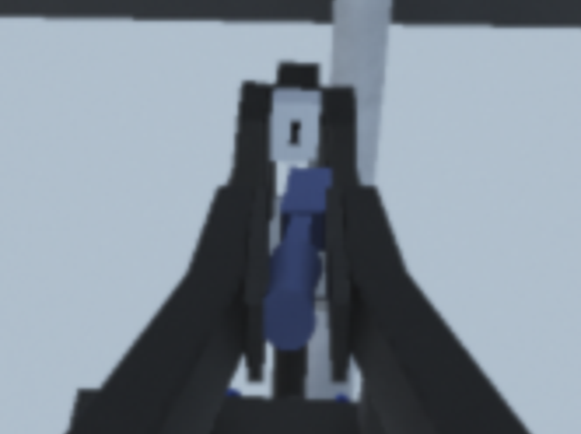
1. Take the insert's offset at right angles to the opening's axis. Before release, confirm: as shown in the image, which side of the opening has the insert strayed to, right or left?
Right
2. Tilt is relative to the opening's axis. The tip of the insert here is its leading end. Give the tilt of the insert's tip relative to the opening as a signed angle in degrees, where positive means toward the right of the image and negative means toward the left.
+4°
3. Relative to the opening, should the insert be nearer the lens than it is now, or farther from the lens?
Farther
